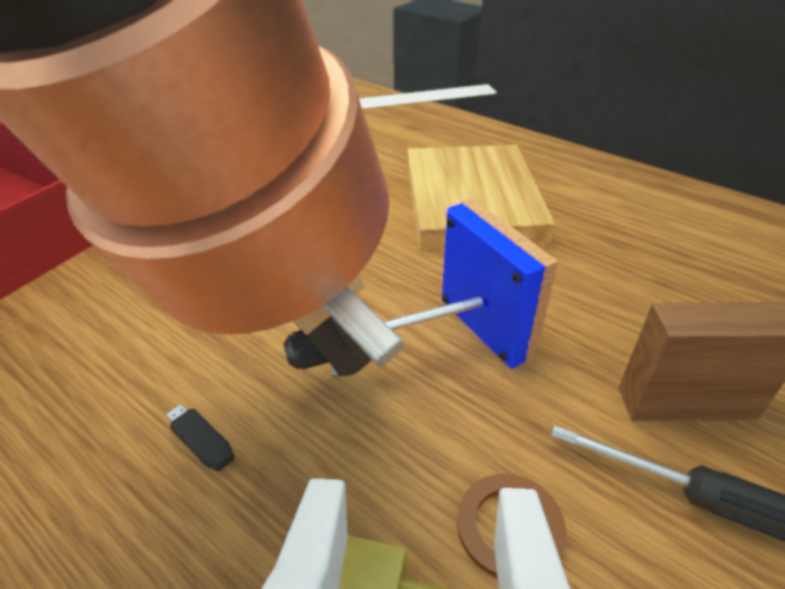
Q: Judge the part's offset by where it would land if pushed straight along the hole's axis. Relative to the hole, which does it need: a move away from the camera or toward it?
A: away
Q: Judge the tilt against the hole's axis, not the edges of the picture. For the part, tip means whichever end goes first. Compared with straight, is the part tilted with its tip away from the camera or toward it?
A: It's tilted with its tip toward the camera.
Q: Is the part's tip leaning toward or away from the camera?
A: It's leaning toward the camera.
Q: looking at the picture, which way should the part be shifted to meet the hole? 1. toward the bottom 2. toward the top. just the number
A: 1
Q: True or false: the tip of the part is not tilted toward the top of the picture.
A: True
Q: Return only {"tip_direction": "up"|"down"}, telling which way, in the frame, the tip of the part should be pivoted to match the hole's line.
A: {"tip_direction": "up"}
